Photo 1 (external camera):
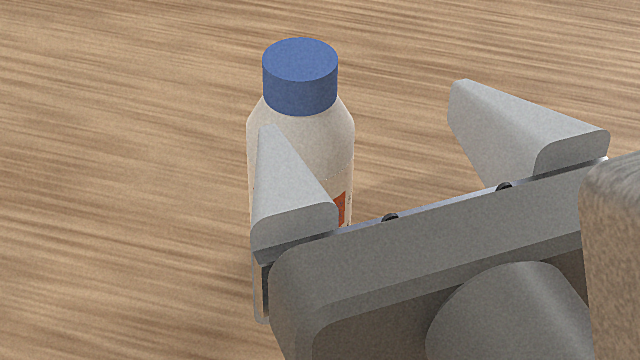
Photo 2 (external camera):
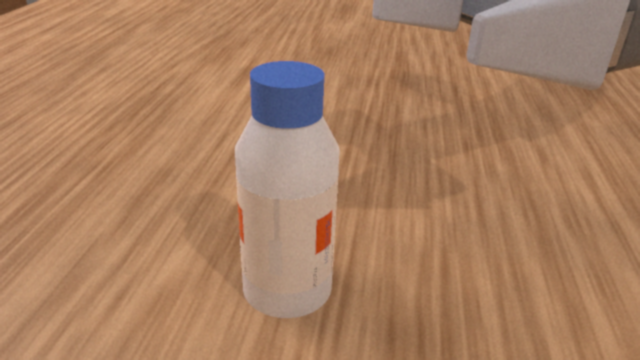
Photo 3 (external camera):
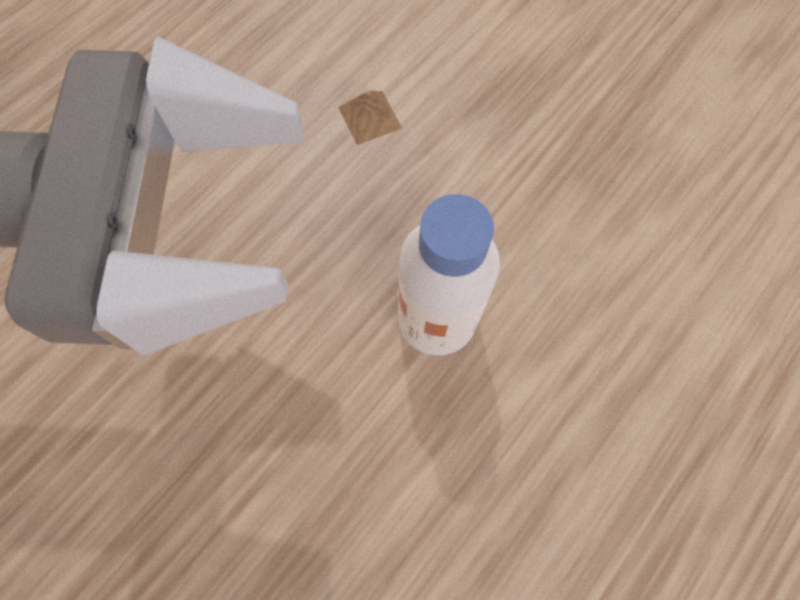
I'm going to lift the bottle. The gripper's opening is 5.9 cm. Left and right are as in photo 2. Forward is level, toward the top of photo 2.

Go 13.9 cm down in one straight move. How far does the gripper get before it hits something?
About 10.2 cm
